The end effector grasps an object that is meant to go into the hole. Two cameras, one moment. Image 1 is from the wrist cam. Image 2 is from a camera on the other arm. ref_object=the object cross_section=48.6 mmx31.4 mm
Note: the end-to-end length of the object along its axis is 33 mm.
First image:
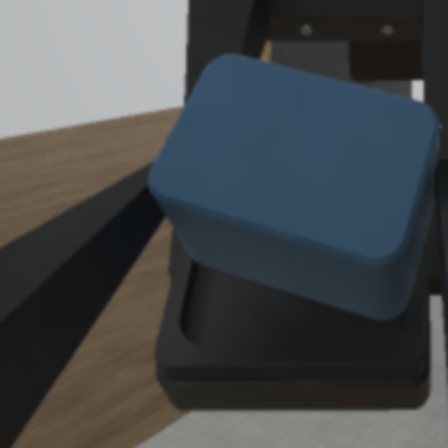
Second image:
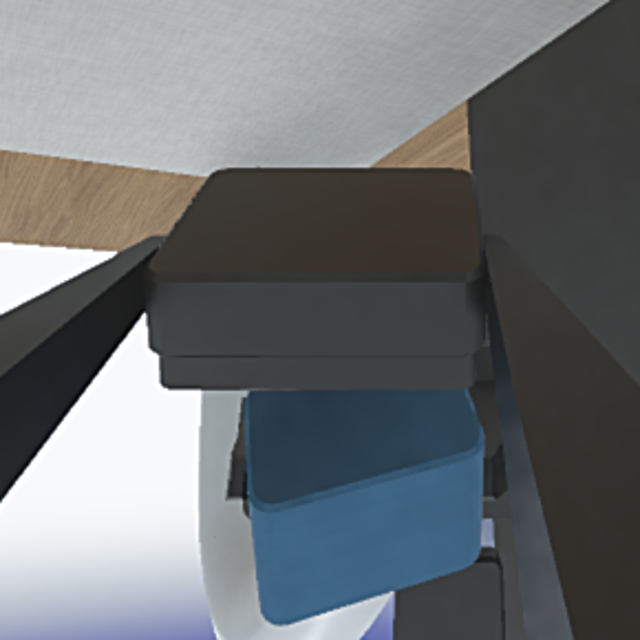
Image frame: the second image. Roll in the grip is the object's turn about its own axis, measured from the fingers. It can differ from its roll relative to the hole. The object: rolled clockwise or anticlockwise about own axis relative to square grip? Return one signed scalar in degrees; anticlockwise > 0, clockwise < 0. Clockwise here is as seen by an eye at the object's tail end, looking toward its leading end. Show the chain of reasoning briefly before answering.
Across its leading end, its midline runs from [249, 442] to [464, 388]
Square in the fingers, that would run from [253, 414] to [469, 413]
So it's rolled about 16° clockwise
Answer: -16
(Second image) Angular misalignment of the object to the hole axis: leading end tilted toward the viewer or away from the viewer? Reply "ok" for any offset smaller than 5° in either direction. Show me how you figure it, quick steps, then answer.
Leading end at [361, 414]
30 mm back along its center line: [365, 515]
If it were straight, that would be at [363, 532]
The difference has a component of 15.5 px away from the viewer
At about 4.01 px/mm, that's 15.5 / 4.01 = 3.9 mm
Its tail end leans asin(3.9 / 30) = 7° that way, so its leading end points toward the viewer
Answer: Toward
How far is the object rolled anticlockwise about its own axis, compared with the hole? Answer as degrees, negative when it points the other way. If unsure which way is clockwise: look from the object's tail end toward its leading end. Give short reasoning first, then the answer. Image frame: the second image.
Across its leading end, its midline runs from [249, 442] to [464, 388]
Matched to the hole, that would run from [253, 414] to [469, 413]
So it's rolled about 16° clockwise
Answer: -16
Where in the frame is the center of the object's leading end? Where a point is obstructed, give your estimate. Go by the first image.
[314, 217]
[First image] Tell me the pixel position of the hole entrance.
[298, 267]
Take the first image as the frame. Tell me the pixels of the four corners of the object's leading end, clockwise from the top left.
[244, 128], [436, 181], [399, 322], [184, 255]
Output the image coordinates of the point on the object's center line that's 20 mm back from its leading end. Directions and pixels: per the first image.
[304, 177]
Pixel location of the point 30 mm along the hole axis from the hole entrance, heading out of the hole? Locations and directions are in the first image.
[284, 199]
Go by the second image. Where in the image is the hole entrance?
[332, 318]
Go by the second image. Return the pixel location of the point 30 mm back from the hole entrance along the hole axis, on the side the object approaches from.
[335, 443]
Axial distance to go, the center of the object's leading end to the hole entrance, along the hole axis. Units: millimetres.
22.9 mm
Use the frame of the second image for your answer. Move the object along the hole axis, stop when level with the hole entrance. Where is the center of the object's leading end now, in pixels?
[359, 318]
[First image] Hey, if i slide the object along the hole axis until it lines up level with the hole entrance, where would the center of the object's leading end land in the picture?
[323, 267]
